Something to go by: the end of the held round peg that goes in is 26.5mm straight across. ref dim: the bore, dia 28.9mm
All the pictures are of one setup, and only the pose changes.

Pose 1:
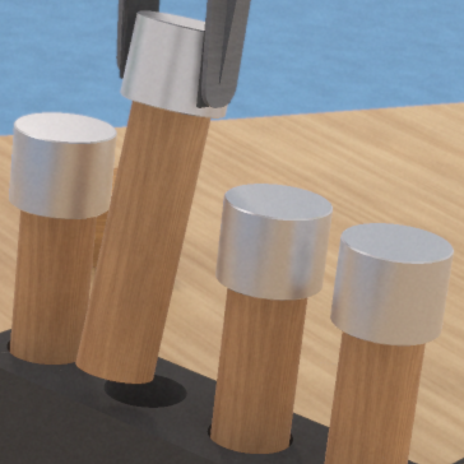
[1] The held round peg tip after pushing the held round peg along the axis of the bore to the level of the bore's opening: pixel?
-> (111, 404)
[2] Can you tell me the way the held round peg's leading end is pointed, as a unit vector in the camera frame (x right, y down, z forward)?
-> [-0.23, 0.96, 0.17]

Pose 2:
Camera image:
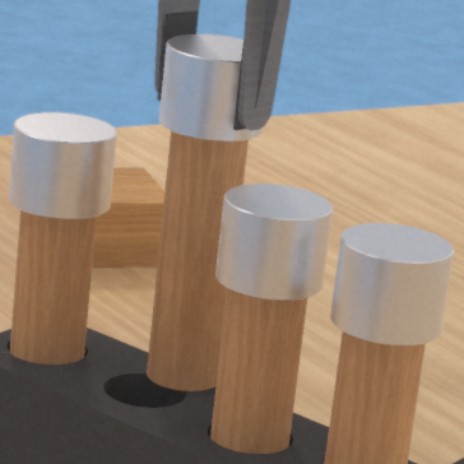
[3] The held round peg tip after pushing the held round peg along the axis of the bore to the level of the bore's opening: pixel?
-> (183, 377)
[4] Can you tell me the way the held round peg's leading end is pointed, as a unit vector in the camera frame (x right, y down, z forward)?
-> [-0.13, 0.94, 0.32]

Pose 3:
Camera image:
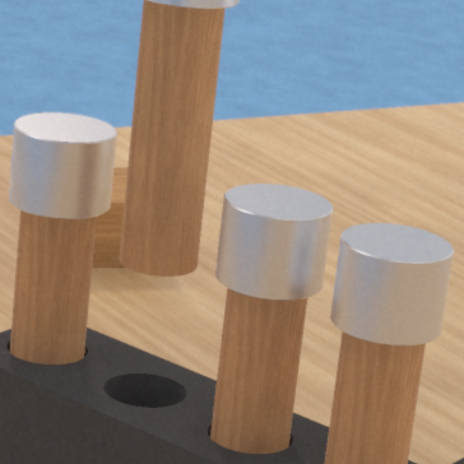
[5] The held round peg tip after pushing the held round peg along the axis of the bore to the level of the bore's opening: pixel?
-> (145, 390)
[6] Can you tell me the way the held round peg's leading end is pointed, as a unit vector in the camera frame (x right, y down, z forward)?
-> [-0.13, 0.94, 0.32]

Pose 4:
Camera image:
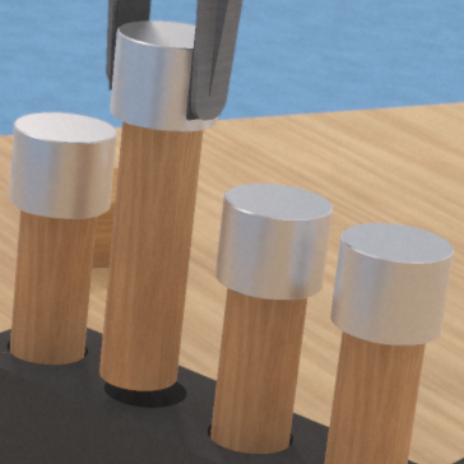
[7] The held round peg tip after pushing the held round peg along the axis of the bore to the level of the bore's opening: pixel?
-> (136, 396)
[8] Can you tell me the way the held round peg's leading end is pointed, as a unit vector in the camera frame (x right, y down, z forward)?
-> [-0.13, 0.94, 0.32]

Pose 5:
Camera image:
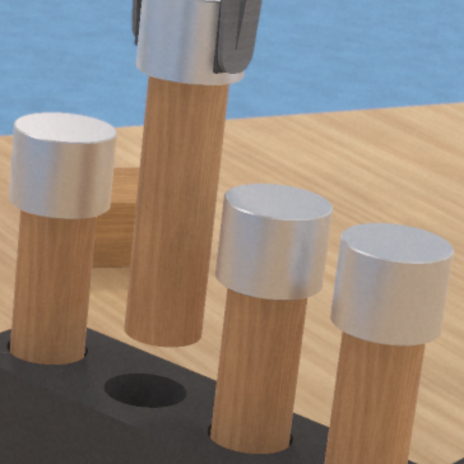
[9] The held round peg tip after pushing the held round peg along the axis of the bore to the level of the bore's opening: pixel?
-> (156, 395)
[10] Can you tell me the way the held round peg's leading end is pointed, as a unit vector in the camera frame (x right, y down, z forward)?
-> [-0.13, 0.94, 0.32]

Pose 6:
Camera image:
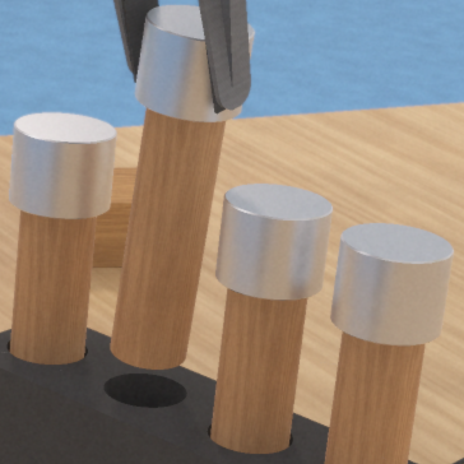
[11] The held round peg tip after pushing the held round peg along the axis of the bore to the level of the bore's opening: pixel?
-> (144, 387)
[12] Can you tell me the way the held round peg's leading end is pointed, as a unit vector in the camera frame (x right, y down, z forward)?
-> [-0.18, 0.90, 0.39]

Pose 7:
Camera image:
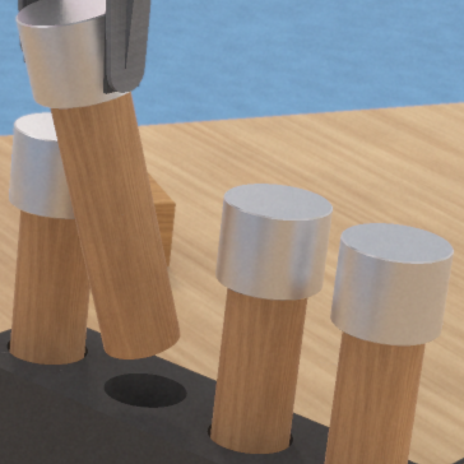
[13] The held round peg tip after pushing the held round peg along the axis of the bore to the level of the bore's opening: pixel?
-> (136, 394)
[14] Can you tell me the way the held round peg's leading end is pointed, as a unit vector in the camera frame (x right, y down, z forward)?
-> [0.14, 0.90, 0.41]
